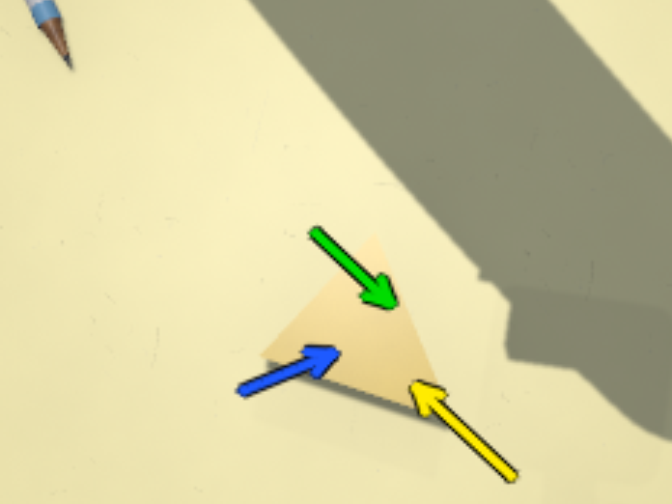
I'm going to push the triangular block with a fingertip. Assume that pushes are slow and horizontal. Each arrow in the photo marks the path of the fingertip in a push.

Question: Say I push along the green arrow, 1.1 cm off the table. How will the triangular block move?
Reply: It slides, and turns clockwise by about 50° (seen from above).
